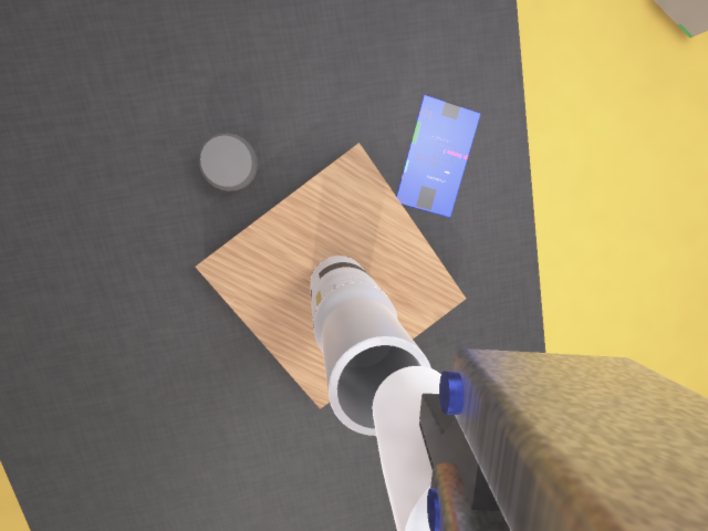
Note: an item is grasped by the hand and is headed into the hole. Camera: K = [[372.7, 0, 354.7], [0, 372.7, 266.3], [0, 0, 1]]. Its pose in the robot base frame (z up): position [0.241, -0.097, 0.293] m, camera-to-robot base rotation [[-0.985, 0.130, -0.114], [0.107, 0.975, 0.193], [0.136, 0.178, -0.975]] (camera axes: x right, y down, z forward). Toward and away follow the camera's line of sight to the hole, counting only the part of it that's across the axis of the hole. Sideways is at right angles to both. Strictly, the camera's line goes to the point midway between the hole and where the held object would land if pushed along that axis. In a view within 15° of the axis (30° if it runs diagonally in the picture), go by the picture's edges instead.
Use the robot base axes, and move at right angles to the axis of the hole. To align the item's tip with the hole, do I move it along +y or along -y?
-y
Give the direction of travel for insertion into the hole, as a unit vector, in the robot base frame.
[0.00, 0.00, -1.00]
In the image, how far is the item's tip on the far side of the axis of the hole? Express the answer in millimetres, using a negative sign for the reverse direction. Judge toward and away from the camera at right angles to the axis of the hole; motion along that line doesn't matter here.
3.5
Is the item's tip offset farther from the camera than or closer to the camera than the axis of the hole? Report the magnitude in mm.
Farther, 3.5 mm
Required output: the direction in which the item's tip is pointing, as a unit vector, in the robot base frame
[0.00, 0.03, -1.00]
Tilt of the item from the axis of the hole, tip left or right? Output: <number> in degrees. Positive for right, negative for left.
-1
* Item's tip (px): [413, 405]
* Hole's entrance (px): [382, 387]
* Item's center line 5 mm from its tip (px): [418, 415]
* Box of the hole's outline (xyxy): [337, 345, 425, 428]
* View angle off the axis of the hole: 31 degrees
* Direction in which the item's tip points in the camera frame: [-0.14, -0.15, 0.98]
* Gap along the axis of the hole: 9.9 mm
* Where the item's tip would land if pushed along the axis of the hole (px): [404, 388]
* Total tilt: 1 degree
